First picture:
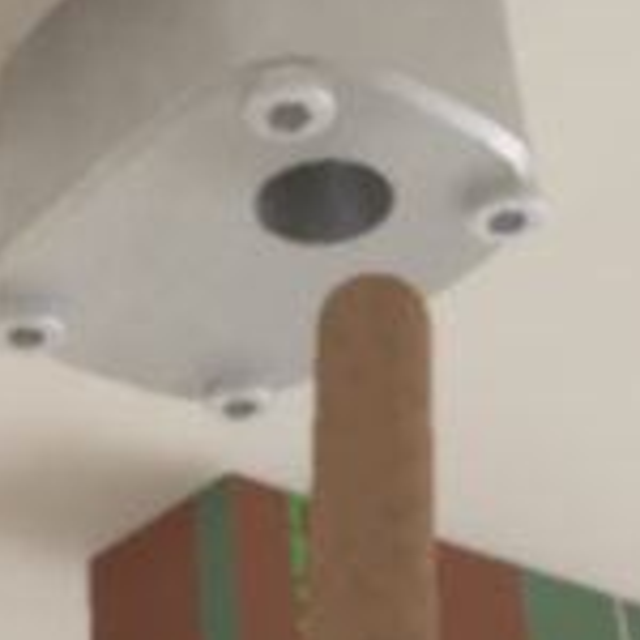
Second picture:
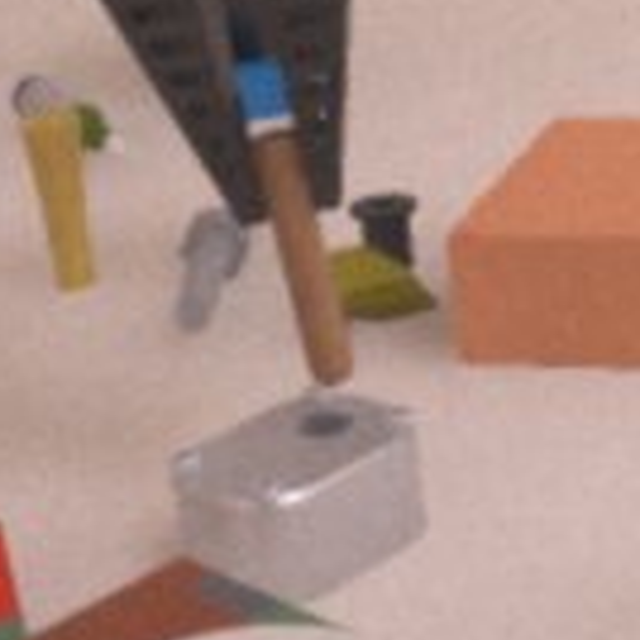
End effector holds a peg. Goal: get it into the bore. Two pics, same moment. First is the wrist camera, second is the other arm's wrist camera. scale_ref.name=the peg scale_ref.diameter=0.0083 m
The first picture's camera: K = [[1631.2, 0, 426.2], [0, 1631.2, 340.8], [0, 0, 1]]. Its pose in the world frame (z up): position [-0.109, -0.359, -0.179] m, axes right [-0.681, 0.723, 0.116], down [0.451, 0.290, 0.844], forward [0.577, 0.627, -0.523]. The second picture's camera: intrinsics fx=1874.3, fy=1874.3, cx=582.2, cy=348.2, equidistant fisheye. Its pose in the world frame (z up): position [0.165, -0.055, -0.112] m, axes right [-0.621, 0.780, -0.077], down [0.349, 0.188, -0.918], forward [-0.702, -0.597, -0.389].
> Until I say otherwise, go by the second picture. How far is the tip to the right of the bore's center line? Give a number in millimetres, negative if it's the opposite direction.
3
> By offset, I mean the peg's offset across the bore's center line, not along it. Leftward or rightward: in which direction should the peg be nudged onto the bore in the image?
Leftward
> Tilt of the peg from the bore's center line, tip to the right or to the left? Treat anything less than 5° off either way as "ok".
Right
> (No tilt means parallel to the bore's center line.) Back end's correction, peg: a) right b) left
a
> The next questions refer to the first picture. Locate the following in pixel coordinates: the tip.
(374, 283)
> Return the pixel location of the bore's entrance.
(324, 203)
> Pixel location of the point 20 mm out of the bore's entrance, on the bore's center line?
(348, 437)
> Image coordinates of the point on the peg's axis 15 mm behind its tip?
(372, 465)
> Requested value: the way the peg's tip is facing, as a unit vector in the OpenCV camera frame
[-0.01, -0.84, 0.54]
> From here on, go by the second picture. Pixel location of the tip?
(336, 383)
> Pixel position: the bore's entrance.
(325, 424)
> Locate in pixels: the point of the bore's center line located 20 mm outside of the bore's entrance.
(310, 322)
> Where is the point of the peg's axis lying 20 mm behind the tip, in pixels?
(309, 281)
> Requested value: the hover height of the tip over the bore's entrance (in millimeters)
8 mm
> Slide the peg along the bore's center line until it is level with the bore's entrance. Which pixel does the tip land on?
(341, 422)
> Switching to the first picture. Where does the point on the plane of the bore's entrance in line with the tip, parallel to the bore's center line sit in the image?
(364, 198)
